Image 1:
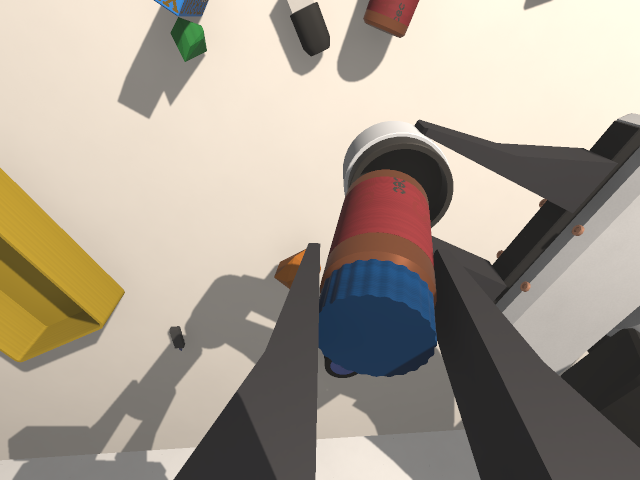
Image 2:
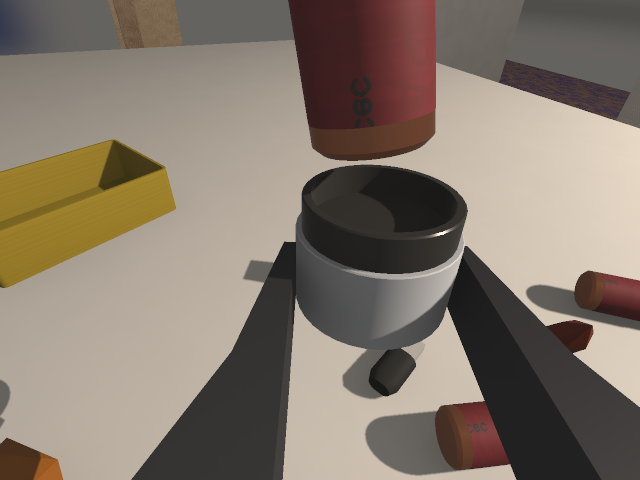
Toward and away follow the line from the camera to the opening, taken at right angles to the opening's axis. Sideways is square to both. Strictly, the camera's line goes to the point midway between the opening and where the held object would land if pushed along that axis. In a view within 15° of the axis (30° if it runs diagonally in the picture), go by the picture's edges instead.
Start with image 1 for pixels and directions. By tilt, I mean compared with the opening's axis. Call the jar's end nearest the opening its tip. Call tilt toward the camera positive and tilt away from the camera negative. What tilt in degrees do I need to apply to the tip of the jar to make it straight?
-3°

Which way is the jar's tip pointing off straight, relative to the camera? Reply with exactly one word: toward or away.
toward

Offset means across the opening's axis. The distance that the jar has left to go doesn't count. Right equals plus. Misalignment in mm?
-6.6 mm

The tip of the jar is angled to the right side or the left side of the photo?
It is angled to the right side.

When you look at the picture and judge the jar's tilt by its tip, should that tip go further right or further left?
The tip should go further left.

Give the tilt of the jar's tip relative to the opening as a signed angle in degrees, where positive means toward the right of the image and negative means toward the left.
+11°

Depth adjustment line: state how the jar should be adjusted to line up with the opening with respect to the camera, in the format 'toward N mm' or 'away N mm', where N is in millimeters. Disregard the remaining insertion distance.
away 3.0 mm
